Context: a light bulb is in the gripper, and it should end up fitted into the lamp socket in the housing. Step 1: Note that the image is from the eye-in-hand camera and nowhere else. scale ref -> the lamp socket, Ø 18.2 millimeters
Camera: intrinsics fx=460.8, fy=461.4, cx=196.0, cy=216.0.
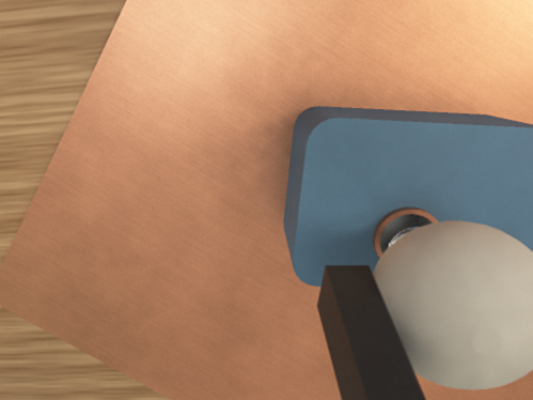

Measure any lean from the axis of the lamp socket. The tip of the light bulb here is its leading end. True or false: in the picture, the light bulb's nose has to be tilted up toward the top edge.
True

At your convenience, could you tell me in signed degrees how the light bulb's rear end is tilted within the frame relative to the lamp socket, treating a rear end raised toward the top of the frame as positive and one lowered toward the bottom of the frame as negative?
+4.6°

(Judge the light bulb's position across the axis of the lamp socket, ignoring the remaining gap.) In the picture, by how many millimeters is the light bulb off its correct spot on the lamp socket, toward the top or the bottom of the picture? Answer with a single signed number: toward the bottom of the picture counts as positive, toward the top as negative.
+0.7 mm

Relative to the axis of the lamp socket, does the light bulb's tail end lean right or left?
left

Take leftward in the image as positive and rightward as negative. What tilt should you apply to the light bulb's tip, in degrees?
6.3°

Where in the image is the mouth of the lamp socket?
[408, 240]

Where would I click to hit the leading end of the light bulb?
[414, 251]

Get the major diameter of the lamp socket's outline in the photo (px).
59

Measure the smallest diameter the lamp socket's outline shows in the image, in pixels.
50

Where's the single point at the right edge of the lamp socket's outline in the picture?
[437, 241]

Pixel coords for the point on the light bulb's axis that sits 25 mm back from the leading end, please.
[438, 280]

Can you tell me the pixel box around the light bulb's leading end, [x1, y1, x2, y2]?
[388, 227, 441, 274]

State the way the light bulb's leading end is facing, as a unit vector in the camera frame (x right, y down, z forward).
[0.21, -0.23, 0.95]

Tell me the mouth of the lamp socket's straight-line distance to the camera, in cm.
16.7 cm

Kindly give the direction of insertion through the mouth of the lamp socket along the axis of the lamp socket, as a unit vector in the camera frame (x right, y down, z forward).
[0.10, -0.31, 0.94]

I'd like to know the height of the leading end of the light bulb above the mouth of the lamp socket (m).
0.0078

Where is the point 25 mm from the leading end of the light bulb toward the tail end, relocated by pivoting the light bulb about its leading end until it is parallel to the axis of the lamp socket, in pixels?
[448, 288]

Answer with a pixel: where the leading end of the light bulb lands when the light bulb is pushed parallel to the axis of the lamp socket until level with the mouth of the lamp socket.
[406, 242]

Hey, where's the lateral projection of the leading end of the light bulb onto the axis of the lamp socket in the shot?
[416, 249]
